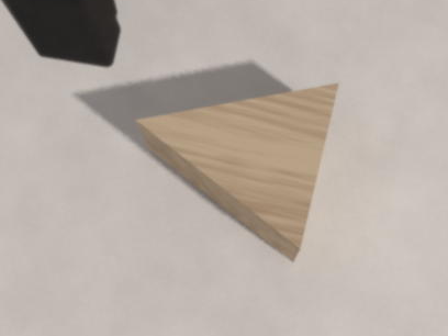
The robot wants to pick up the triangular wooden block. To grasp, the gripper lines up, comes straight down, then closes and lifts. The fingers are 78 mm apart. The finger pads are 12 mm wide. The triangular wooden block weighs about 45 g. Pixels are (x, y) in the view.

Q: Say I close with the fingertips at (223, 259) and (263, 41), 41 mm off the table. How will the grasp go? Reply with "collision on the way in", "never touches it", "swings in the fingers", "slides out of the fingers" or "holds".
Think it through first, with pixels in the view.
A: Way in: clear.
Between the pads: nothing. They close 2 mm short of it.
Answer: never touches it
